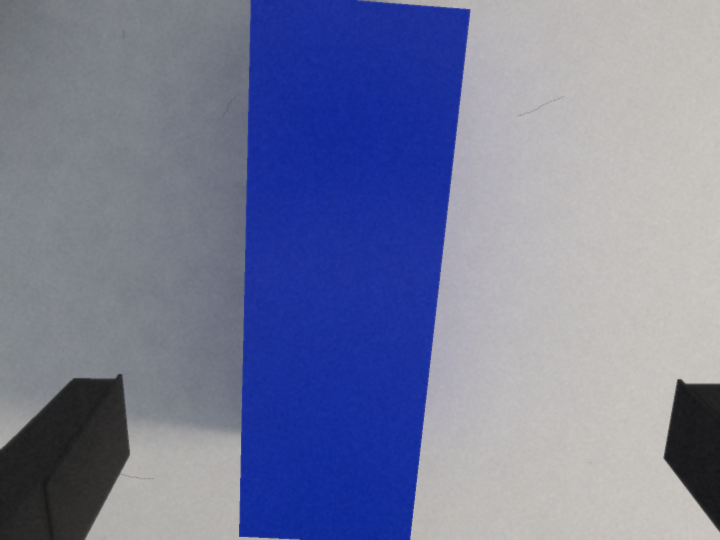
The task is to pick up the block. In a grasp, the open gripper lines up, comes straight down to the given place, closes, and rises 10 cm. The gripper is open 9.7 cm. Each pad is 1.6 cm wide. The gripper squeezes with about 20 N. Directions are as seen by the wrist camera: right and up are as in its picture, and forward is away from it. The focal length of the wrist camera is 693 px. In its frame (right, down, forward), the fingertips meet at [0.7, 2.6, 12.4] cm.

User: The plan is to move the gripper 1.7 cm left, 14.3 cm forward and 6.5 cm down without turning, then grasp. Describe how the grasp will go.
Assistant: The fingers miss it, and close on air.
